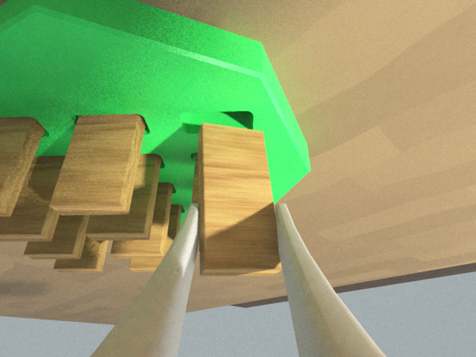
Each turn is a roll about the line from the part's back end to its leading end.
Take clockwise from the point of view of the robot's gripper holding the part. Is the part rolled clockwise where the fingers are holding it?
yes
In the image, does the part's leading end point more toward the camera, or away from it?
away
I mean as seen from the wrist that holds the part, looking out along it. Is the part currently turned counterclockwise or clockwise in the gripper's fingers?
clockwise
